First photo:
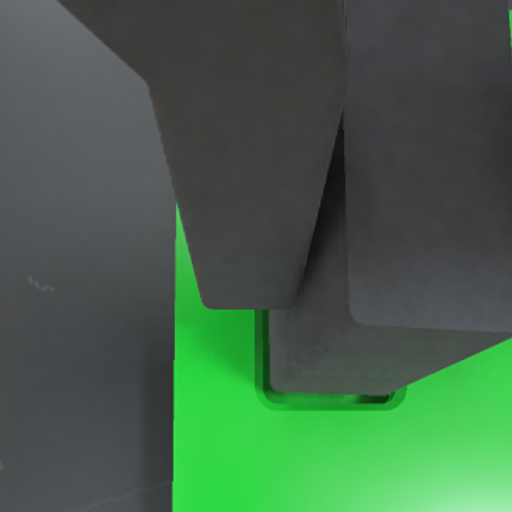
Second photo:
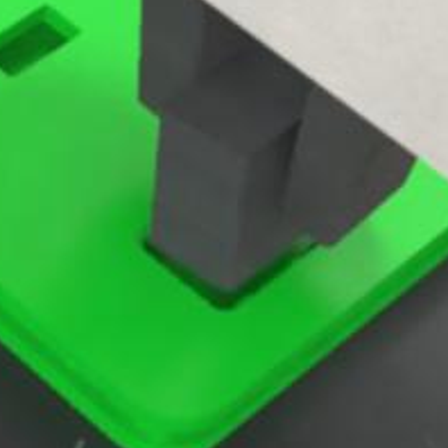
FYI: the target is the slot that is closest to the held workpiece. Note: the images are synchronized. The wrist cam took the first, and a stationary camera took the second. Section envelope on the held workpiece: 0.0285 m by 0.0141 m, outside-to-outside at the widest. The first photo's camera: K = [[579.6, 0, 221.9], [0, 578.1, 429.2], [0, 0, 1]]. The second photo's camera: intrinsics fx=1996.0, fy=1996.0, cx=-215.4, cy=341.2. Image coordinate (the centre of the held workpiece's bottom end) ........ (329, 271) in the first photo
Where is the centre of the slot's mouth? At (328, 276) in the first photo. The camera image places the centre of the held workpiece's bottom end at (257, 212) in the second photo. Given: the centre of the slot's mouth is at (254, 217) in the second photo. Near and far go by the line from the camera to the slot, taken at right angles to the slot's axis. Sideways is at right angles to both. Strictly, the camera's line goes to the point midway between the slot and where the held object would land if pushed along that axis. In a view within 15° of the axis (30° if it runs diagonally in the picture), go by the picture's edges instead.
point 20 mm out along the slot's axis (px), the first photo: (371, 181)
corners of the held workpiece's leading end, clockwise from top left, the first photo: (267, 149), (382, 161), (392, 395), (270, 391)
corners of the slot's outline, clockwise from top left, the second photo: (138, 238), (282, 132), (368, 197), (224, 309)
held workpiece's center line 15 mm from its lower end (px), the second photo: (269, 127)
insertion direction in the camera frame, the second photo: [-0.04, 0.59, 0.81]
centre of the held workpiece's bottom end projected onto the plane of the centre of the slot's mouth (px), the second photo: (254, 218)
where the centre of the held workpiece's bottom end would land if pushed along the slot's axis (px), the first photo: (326, 276)
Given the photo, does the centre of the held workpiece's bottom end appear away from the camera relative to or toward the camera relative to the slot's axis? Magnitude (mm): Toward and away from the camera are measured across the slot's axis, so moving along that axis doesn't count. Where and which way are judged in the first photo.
0.0 mm
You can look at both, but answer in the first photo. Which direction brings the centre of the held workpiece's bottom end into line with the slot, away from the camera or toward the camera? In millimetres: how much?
0.0 mm
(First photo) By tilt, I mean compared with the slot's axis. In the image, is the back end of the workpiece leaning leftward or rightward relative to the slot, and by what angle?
Rightward, 8°
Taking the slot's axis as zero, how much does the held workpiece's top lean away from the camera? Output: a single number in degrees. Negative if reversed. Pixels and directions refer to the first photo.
4
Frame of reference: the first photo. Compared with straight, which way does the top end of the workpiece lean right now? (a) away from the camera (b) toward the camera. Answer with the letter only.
a
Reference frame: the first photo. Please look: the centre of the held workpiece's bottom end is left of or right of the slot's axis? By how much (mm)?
left, 0.2 mm
